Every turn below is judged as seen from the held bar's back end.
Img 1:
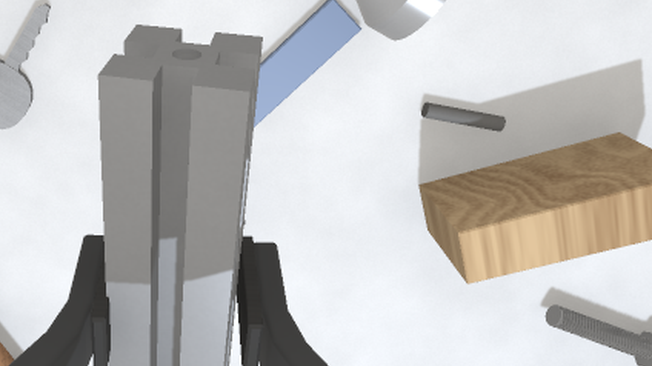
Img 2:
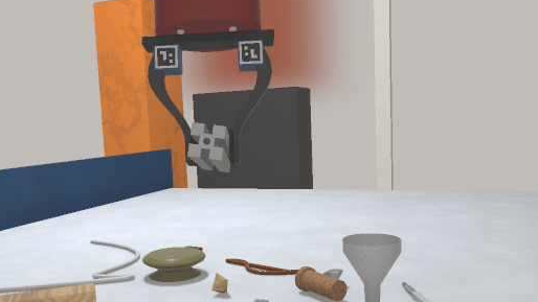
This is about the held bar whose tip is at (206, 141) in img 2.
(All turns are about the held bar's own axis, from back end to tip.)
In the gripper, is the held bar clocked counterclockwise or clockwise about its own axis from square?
Counterclockwise
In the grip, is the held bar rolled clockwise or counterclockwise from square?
Counterclockwise
